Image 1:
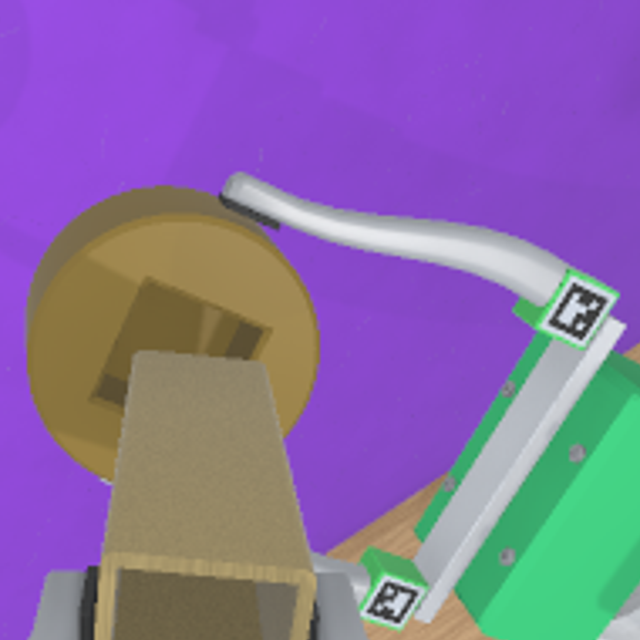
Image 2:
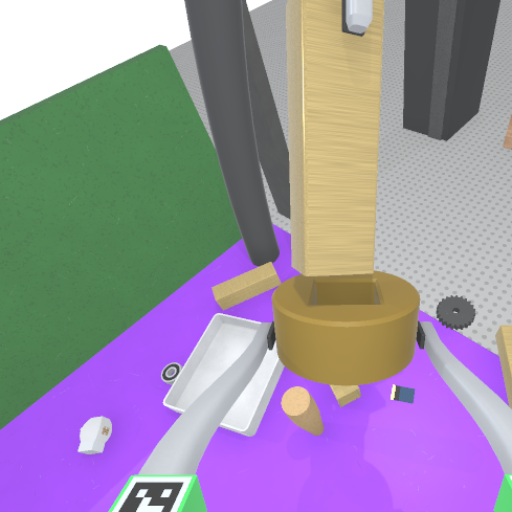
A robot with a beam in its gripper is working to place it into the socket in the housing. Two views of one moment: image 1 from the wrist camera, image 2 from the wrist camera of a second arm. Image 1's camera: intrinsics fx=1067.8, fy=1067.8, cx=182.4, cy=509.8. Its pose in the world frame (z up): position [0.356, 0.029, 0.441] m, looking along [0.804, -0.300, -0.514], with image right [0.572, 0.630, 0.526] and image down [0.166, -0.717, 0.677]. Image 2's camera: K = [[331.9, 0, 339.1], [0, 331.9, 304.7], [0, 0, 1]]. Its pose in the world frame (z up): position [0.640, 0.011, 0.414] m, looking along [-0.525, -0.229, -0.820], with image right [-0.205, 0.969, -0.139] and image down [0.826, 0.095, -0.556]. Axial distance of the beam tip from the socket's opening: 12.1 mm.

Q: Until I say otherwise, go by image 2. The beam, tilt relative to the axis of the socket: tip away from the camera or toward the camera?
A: toward

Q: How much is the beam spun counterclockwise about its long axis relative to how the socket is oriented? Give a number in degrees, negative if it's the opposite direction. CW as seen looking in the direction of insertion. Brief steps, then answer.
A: Across its tip, its midline runs from [297, 270] to [361, 268]
Matched to the socket, that would run from [297, 269] to [364, 270]
So it's rolled about 19° counterclockwise
Answer: 19

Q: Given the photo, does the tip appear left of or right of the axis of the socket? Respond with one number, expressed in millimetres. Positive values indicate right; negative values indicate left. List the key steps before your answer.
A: Tip at [330, 269], socket at [345, 290]
Gap along the axis ≈ 12.1 mm
Pushed straight in, it lands at [331, 294]
Its miss has a component of 14.9 px left
Scale that way ≈ 2.14 px/mm
Offset = 14.9 / 2.14 = 7.0 mm
Answer: -7.0

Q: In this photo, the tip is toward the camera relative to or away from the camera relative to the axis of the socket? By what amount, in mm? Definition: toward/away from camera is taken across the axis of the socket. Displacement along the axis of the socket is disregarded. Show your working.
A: Image 2: tip at [330, 269], socket at [345, 290]
Image 1: tip at [193, 418], socket at [180, 365]
Let g be the gap along the axis, d the offset away from image 2's camera, and s the offset to the right in image 2
s ≈ -7.0 mm
In image 2 it looks 9.3 mm out along the axis: 0.93 g + 0.37 d + 0.01 s = 9.3
In image 1 it looks 12.4 mm out along the axis: 0.39 g - 0.64 d - 0.67 s = 12.4
Solving: g = 12.0 mm, d = -4.8 mm
Answer: 4.8 mm toward

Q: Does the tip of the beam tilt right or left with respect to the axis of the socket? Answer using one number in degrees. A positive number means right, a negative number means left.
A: -1

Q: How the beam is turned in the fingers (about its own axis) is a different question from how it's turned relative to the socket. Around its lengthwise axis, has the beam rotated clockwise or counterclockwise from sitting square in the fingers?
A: clockwise
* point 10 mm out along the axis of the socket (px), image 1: [186, 381]
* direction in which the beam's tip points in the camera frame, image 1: [0.00, -0.41, 0.91]
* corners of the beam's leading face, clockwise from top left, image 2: [290, 266], [350, 264], [375, 273], [305, 276]
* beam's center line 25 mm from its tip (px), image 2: [331, 211]
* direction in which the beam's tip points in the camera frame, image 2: [-0.01, 0.97, 0.26]
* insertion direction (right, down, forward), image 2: [0.01, 0.91, 0.41]
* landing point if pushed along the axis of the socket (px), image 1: [186, 398]
